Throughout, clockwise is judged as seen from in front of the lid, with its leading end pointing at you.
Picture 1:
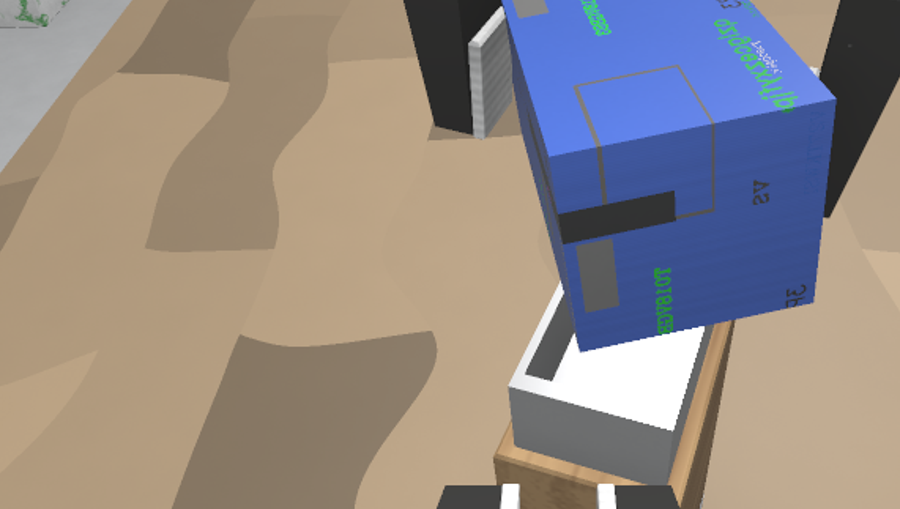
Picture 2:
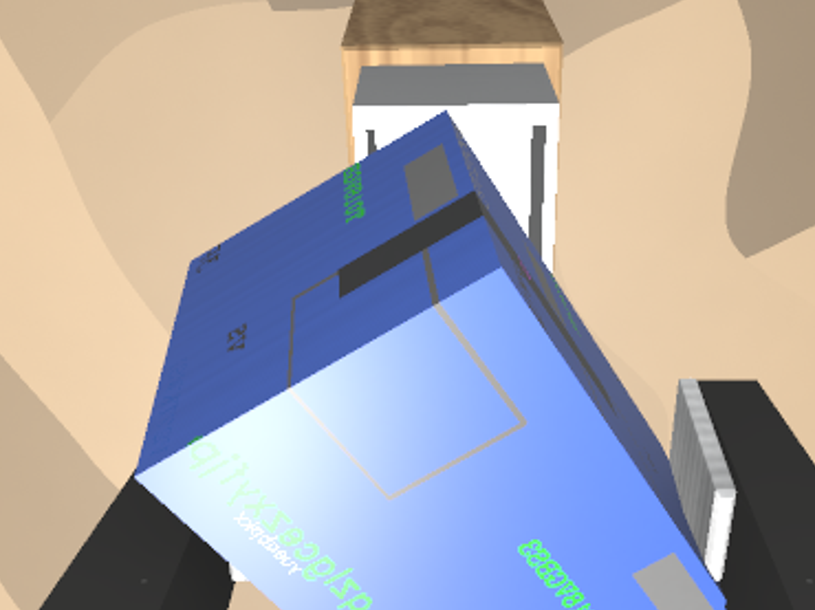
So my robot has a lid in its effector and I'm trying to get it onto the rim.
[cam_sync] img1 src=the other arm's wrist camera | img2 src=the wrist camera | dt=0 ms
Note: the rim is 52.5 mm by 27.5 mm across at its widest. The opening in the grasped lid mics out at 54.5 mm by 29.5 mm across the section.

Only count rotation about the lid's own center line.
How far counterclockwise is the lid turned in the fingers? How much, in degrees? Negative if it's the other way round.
-29
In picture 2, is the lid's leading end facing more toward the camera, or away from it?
Away
